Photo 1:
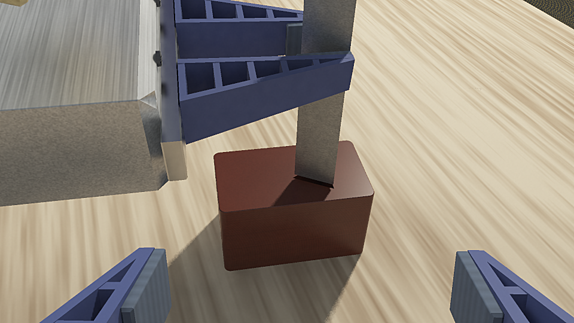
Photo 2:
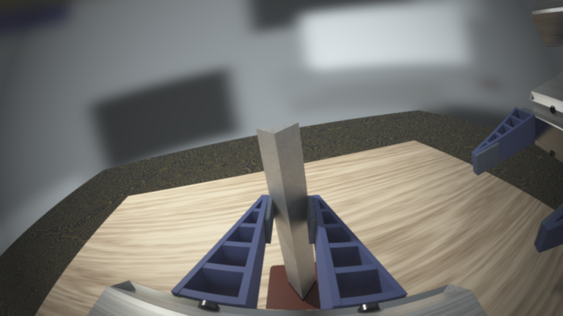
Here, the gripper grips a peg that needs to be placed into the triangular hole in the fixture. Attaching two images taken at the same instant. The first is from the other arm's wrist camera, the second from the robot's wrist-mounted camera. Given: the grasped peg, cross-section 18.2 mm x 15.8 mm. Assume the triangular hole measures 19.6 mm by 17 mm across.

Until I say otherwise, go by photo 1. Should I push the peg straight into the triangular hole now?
Yes. It's lined up and straight, so push it straight in.
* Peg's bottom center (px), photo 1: (317, 172)
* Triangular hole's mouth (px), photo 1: (316, 175)
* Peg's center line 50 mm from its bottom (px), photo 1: (326, 76)
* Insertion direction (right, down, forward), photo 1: [-0.03, 0.75, 0.66]
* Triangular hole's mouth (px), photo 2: (302, 288)
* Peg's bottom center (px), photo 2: (302, 286)
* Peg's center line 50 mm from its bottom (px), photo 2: (293, 229)
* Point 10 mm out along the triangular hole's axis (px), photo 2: (301, 279)
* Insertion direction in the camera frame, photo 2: [0.15, 0.93, 0.33]
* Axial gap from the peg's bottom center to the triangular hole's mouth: 2 mm
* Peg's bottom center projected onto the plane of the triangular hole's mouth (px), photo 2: (302, 288)
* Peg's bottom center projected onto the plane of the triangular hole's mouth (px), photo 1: (316, 175)
